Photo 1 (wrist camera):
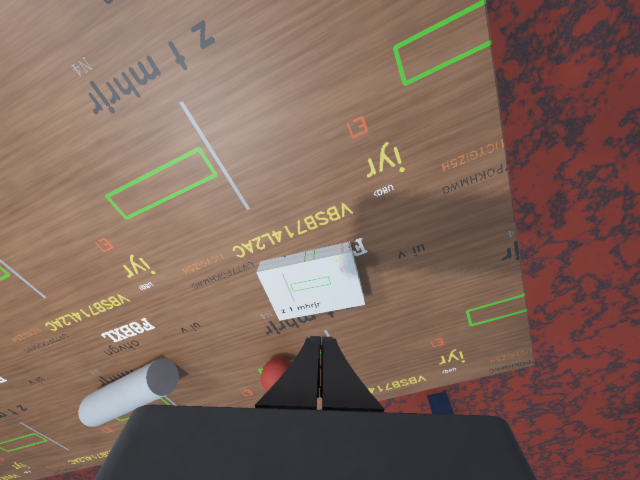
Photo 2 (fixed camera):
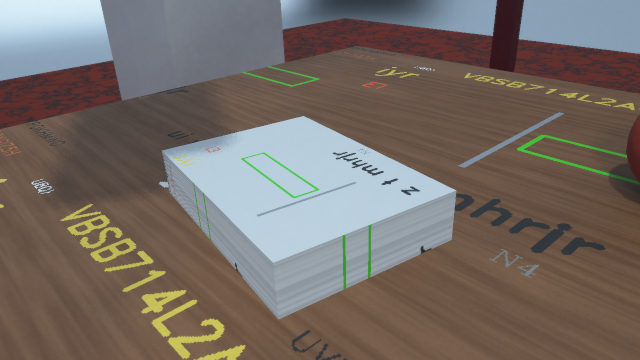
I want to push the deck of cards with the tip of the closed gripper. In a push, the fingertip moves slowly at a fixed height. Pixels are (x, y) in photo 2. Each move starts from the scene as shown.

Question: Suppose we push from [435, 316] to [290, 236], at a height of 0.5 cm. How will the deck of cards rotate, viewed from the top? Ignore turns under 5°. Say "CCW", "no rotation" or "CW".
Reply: CW

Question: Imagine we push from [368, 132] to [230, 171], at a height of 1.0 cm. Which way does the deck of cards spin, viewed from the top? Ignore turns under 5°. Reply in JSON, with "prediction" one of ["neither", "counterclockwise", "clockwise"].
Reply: {"prediction": "counterclockwise"}

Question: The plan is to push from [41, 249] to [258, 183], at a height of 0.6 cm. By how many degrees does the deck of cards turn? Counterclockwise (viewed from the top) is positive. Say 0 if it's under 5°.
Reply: -27

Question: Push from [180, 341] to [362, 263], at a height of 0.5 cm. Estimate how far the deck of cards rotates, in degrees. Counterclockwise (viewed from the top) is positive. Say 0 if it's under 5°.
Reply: 31

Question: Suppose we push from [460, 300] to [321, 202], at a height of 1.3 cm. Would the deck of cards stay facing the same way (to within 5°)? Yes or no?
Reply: Yes

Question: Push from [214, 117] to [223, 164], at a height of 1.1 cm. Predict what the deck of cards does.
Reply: It slides, and turns counterclockwise by about 10° (seen from above).

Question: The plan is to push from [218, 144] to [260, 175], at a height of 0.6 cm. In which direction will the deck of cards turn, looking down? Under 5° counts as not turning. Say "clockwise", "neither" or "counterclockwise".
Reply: neither

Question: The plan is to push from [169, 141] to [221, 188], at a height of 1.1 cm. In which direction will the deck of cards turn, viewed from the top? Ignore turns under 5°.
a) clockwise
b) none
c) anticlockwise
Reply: c

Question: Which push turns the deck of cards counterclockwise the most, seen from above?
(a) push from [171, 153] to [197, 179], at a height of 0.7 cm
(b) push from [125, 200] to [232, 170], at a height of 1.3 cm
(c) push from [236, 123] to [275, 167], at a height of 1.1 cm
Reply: (a)
